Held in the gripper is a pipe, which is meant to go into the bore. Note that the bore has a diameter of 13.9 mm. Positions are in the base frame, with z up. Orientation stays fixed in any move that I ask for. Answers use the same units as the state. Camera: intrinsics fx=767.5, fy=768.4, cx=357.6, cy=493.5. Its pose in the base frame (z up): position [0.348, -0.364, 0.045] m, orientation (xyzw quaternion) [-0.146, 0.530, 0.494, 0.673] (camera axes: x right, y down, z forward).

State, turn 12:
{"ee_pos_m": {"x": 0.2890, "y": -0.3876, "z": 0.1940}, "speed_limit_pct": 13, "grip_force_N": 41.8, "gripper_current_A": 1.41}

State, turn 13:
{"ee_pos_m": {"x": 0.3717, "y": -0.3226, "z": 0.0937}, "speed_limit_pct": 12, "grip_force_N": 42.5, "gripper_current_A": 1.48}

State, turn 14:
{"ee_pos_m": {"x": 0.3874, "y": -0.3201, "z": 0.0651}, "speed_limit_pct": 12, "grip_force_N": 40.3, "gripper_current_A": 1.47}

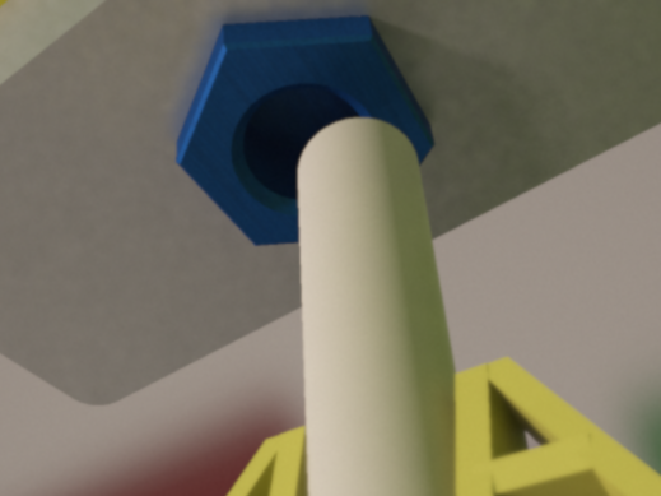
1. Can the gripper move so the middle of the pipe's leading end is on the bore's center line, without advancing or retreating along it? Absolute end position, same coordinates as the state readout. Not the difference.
{"x": 0.3874, "y": -0.3201, "z": 0.0709}
